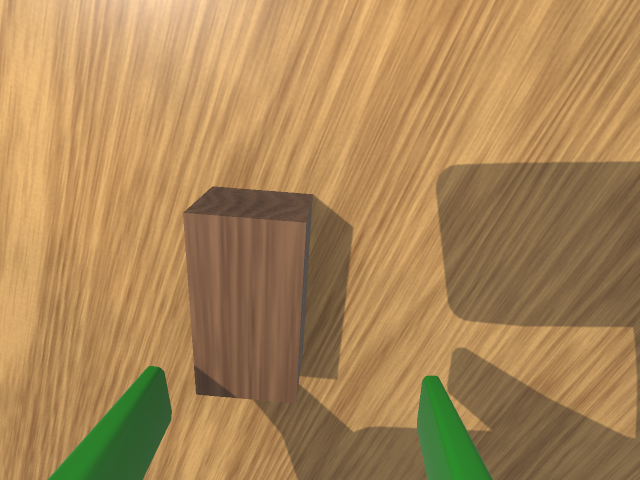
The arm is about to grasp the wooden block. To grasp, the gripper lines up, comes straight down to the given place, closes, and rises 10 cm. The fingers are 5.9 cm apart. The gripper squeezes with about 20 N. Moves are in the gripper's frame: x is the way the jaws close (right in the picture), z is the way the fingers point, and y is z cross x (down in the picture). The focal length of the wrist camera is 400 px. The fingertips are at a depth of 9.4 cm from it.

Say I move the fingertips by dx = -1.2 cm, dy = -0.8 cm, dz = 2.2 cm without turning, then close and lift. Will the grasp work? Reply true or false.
true

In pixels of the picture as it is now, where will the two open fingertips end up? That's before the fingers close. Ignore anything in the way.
(155, 312) and (365, 317)

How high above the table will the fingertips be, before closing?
0.5 cm
